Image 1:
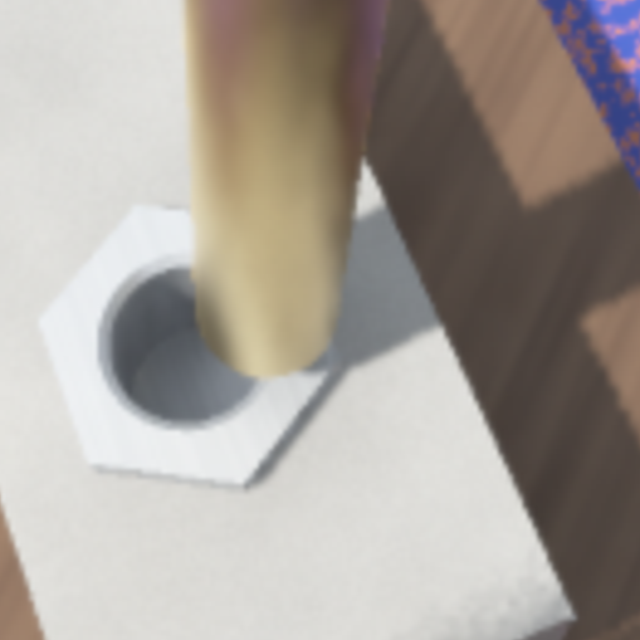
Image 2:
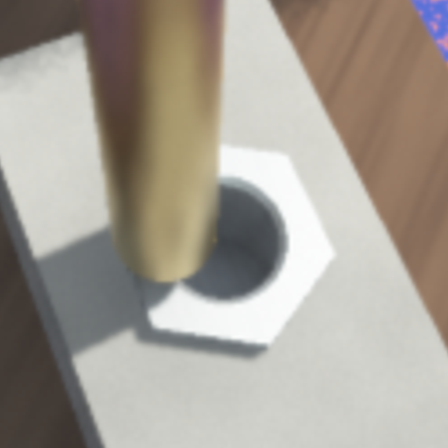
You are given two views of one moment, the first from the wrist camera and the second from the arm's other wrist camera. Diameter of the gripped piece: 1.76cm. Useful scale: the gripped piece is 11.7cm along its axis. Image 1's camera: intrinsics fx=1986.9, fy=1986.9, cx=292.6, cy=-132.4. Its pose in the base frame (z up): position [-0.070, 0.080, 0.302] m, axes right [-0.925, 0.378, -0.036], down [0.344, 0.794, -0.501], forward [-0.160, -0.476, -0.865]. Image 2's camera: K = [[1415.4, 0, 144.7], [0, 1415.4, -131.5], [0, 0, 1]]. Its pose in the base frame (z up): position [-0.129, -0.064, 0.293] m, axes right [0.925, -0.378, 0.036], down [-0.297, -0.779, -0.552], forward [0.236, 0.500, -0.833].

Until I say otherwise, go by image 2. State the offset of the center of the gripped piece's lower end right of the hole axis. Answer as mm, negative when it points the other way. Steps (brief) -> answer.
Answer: Leading end at [164, 229], hole at [222, 238]
Gap along the axis ≈ 8.3 mm
Pushed straight in, it lands at [161, 245]
Its miss has a component of 58.0 px left
Scale that way ≈ 5.87 px/mm
Offset = 58.0 / 5.87 = 9.9 mm
=> -9.9
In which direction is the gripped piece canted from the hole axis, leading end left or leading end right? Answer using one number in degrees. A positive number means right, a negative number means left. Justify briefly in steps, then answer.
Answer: Leading end at [164, 229]
50 mm back along its center line: [157, 104]
If it were straight, that would be at [181, 104]
The difference has a component of 23.3 px left
At about 7.35 px/mm, that's 23.3 / 7.35 = 3.2 mm
Its tail end leans asin(3.2 / 50) = 4° that way, so its leading end points right
=> 4
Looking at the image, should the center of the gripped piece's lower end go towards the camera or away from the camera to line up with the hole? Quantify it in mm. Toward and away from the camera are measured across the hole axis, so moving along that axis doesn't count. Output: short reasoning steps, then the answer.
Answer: Image 2: leading end at [164, 229], hole at [222, 238]
Image 1: leading end at [267, 306], hole at [187, 339]
Let g be the gap along the axis, d the offset away from image 2's camera, and s the offset to the right in image 2
s ≈ -9.9 mm
In image 2 it looks -1.1 mm out along the axis: 0.34 g + 0.94 d + 0.06 s = -1.1
In image 1 it looks 1.0 mm out along the axis: 0.3 g - 0.84 d + 0.45 s = 1.0
Solving: g = 8.3 mm, d = -3.5 mm
=> 3.5 mm away
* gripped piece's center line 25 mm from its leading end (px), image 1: [271, 236]
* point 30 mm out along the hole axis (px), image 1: [166, 260]
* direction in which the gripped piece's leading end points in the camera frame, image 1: [-0.03, 0.50, 0.86]
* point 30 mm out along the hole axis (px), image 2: [238, 172]
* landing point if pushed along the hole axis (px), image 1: [270, 327]
